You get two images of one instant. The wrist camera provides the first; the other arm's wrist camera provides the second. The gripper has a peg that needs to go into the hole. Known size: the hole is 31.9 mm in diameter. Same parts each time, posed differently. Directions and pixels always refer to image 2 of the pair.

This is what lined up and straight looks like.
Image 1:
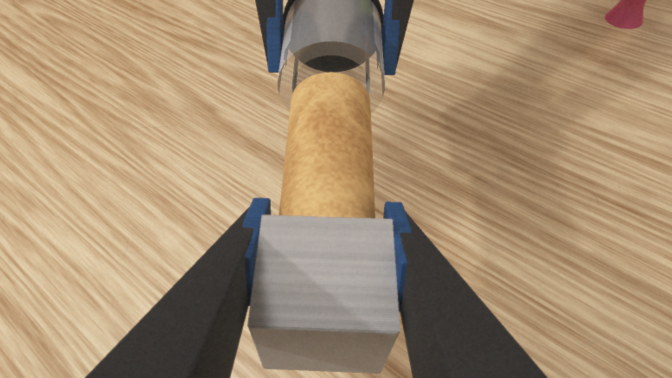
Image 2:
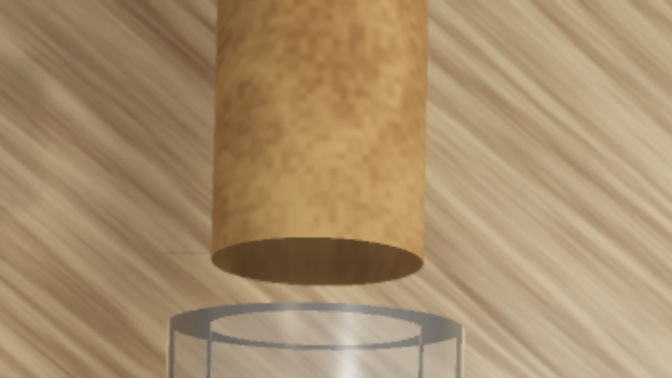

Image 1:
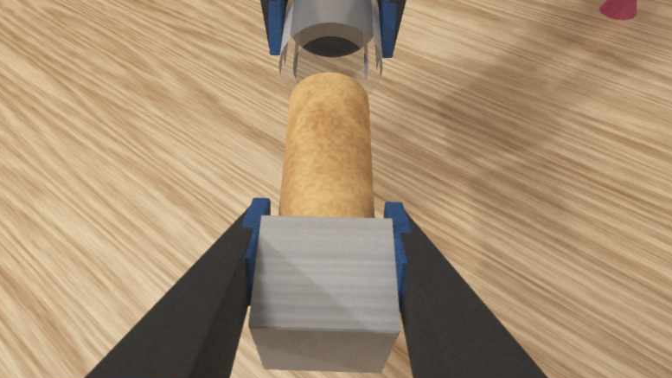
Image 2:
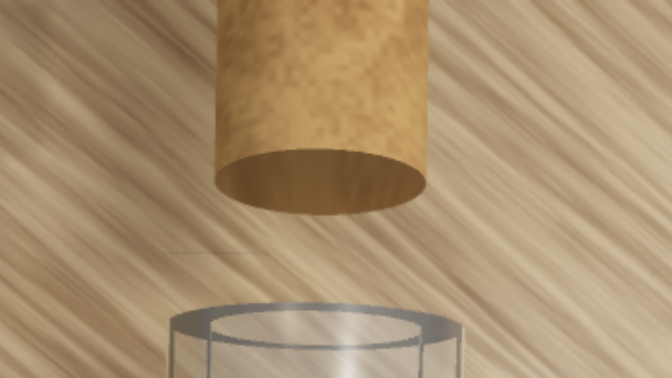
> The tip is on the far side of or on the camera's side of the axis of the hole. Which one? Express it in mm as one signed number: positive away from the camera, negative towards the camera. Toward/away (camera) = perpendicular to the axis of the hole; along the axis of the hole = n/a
0
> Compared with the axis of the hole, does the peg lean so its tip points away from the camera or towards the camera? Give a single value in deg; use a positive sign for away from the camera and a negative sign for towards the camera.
0
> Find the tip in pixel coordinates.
[320, 185]
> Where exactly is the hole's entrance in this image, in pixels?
[315, 329]
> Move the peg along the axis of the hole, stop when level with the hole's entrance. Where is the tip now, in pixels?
[317, 330]

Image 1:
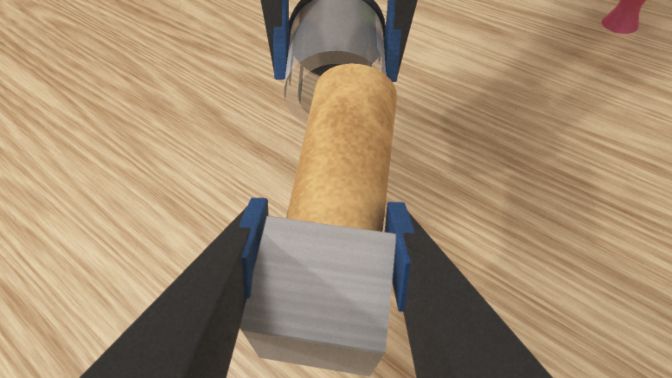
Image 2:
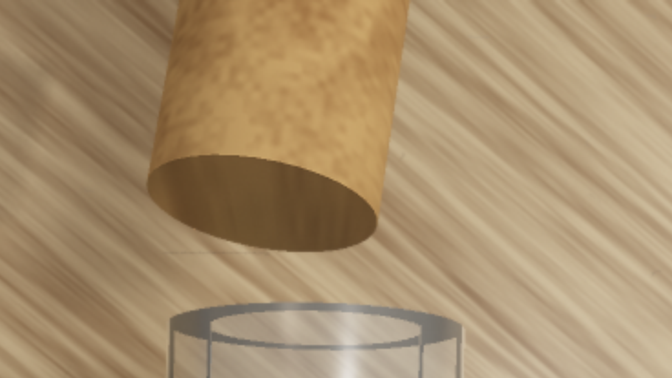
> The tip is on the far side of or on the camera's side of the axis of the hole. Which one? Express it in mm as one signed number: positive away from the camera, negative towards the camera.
-12
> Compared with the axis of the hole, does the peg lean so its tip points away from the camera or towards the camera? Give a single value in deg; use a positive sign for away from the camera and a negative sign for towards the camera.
-6
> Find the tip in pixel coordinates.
[262, 209]
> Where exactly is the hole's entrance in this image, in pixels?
[315, 329]
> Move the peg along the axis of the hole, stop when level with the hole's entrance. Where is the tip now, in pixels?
[260, 314]

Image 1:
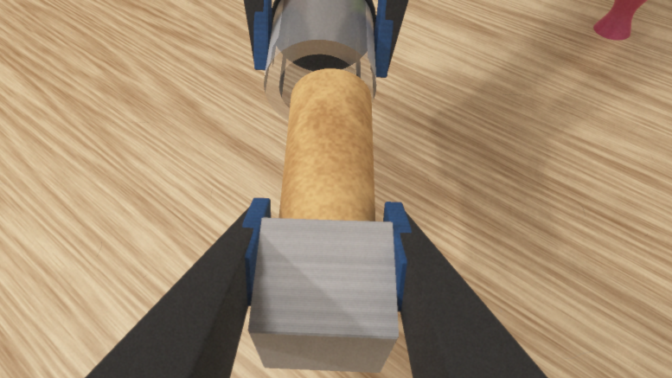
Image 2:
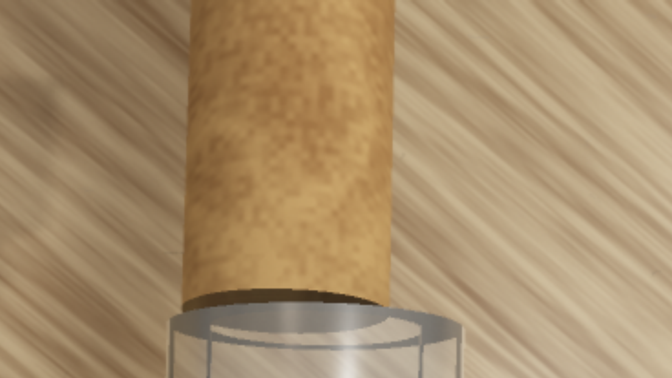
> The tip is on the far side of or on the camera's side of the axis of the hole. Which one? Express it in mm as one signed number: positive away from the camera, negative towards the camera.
3
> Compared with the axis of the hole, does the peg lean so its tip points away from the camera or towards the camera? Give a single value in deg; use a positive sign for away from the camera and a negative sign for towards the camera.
-2
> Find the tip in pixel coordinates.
[285, 313]
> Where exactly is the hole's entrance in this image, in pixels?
[315, 329]
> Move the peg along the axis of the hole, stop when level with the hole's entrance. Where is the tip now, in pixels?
[285, 332]

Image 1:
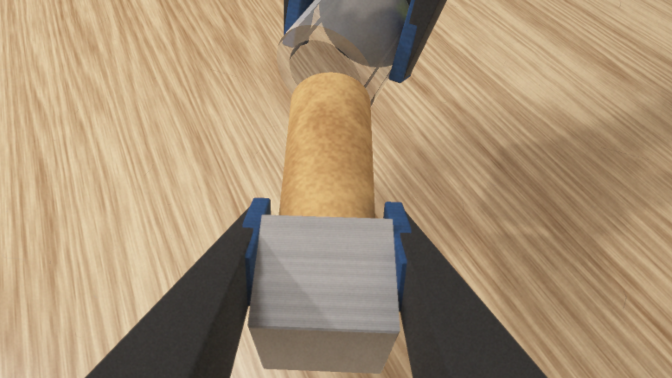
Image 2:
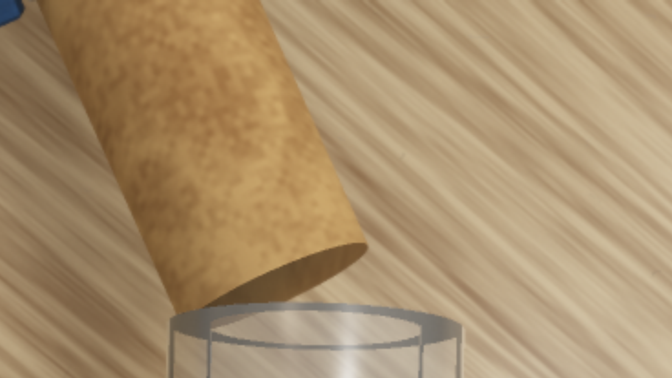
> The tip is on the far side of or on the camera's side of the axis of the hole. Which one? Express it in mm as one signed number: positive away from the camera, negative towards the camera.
6
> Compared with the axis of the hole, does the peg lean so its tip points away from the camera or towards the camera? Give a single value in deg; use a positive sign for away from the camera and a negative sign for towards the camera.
1
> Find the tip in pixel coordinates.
[275, 289]
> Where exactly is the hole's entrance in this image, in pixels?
[315, 329]
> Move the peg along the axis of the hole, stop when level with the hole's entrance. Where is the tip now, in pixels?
[274, 335]
